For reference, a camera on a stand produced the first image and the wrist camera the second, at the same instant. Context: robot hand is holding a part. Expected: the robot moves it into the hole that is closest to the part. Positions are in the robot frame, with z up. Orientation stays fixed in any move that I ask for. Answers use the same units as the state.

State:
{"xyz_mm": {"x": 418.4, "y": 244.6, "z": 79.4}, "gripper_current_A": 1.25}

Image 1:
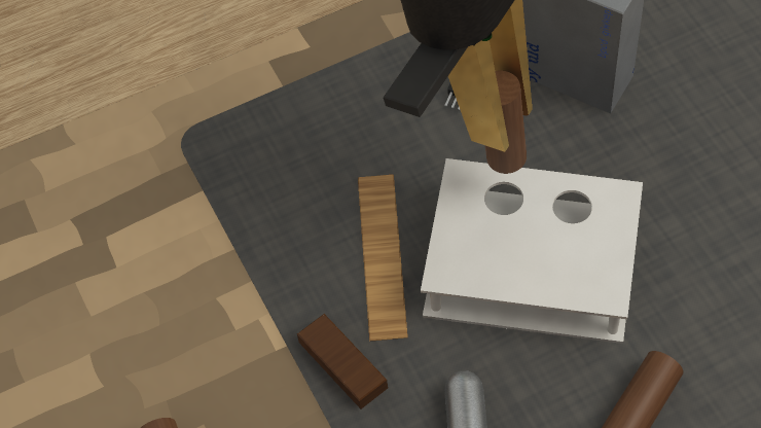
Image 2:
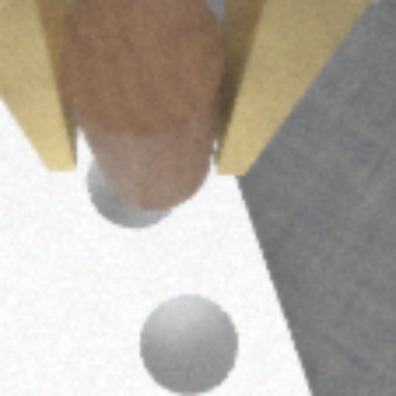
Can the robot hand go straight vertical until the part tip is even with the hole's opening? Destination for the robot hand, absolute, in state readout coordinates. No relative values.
{"x": 418.4, "y": 244.6, "z": 50.2}

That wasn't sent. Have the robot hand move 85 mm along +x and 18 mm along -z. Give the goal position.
{"x": 503.4, "y": 244.6, "z": 61.4}
